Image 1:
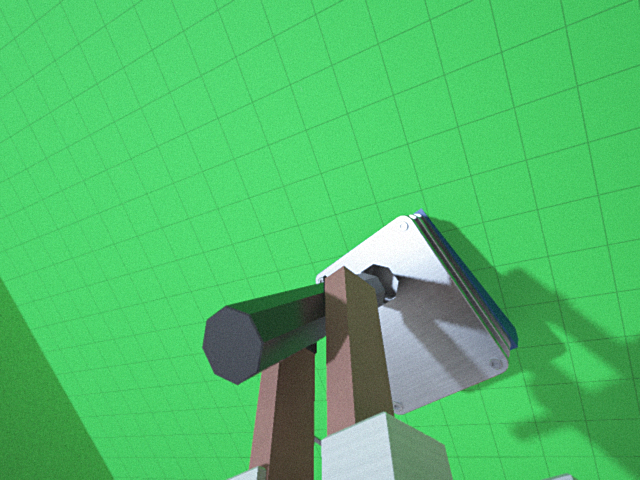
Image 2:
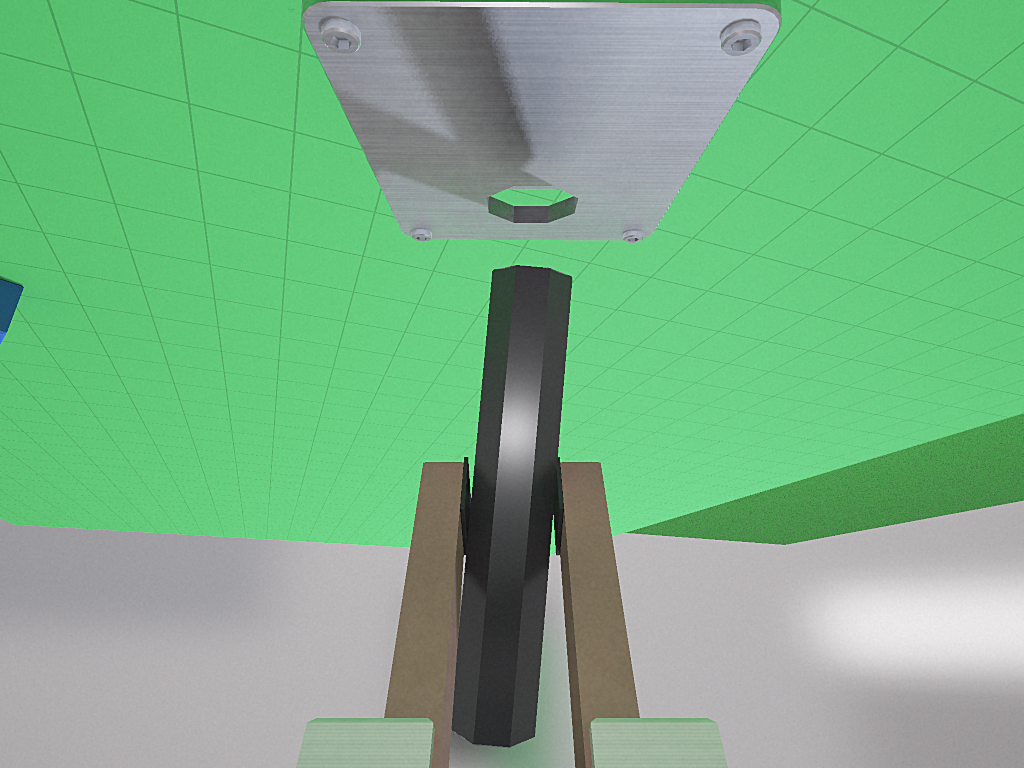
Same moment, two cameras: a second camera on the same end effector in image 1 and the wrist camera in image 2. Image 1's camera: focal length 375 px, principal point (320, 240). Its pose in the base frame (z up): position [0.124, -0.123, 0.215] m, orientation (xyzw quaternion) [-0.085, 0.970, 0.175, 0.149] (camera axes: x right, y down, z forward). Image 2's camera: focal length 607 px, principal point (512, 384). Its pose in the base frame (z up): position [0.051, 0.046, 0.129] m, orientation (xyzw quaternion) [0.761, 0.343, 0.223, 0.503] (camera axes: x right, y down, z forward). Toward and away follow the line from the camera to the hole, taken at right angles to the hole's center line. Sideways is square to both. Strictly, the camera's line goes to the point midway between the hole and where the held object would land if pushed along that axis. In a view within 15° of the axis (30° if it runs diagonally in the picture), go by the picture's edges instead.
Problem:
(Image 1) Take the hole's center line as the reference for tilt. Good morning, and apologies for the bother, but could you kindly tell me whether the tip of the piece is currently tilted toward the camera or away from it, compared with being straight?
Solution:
Away
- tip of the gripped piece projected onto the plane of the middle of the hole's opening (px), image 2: (532, 204)
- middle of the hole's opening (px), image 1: (377, 284)
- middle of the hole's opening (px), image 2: (532, 205)
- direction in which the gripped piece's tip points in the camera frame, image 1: [0.44, 0.00, 0.90]
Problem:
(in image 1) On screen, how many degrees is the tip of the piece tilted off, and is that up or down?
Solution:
3°, down
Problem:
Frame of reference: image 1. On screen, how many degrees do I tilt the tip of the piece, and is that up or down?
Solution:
3°, up
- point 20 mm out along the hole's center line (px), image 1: (363, 292)
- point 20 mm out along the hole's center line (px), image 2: (531, 285)
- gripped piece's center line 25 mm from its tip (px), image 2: (522, 380)
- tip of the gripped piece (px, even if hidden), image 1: (366, 292)
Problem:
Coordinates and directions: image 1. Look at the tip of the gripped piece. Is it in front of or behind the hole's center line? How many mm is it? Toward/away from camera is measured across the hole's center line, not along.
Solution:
0.1 mm in front
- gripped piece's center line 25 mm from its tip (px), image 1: (347, 300)
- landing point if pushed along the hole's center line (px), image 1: (378, 285)
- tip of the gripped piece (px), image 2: (532, 276)
